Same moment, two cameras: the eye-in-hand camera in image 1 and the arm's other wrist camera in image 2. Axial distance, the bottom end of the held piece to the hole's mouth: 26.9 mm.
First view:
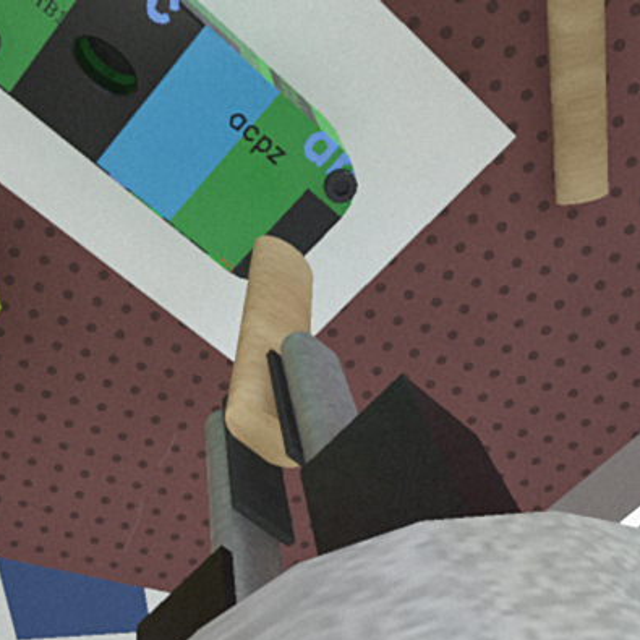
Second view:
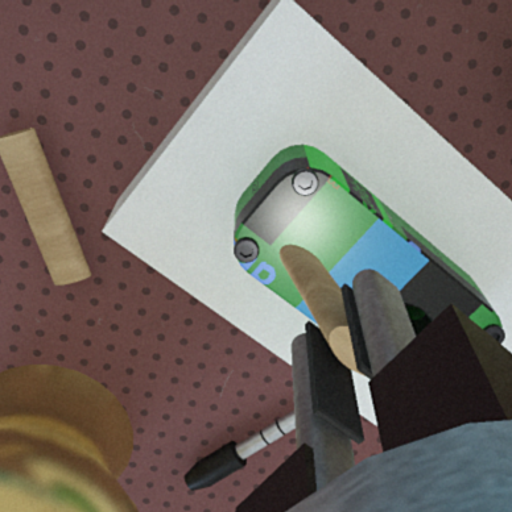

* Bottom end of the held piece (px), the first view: (283, 261)
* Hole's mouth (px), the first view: (104, 67)
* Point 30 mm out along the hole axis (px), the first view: (86, 100)
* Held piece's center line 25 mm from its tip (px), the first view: (276, 333)
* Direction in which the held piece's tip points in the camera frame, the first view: [0.12, -0.57, 0.81]
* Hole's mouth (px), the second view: (414, 321)
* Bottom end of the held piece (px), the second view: (303, 264)
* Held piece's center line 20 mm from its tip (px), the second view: (321, 292)
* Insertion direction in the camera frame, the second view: [-0.05, -0.44, 0.89]
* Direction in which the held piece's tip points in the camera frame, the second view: [-0.17, -0.35, 0.92]
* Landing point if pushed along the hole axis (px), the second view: (295, 225)
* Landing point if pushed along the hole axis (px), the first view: (274, 214)
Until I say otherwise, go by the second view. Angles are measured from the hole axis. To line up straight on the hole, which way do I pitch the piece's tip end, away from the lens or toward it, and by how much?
Toward the lens, 3.2°
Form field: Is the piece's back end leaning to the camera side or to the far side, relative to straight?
The back end leans 3.2° to the camera side.
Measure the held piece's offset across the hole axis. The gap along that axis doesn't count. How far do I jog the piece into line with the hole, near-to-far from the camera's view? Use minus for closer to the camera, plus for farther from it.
+38.8 mm
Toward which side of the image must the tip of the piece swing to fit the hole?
Right
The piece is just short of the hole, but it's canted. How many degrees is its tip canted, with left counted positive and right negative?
+8.2°
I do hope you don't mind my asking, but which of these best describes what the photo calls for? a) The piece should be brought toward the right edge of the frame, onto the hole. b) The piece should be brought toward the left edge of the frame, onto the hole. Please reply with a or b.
a
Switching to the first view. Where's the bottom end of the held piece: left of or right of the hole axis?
Right
